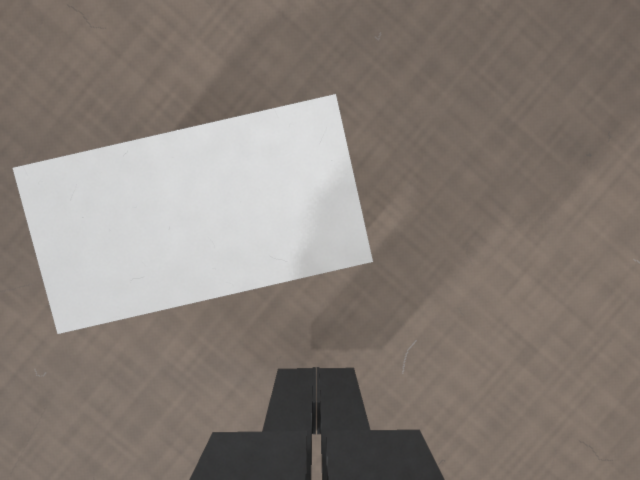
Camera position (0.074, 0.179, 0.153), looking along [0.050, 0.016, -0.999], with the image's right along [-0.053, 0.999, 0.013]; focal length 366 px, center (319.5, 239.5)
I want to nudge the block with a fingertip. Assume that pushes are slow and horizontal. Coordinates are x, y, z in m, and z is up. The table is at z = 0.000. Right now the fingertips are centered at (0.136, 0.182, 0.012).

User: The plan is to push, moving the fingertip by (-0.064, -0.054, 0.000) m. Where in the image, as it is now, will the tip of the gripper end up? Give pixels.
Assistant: (185, 210)

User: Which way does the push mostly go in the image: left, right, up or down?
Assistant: up

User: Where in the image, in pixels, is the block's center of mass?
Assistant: (222, 216)

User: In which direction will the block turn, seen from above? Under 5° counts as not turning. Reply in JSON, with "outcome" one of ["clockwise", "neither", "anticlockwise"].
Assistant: {"outcome": "clockwise"}

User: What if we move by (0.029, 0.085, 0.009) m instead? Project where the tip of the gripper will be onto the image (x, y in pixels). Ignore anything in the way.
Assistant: (535, 474)

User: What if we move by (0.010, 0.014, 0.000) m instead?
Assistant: (350, 406)

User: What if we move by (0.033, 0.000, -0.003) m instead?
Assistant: (311, 456)

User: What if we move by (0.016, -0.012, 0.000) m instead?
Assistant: (284, 418)

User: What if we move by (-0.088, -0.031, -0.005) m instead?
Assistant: (250, 152)

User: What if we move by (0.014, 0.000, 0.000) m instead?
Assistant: (314, 414)
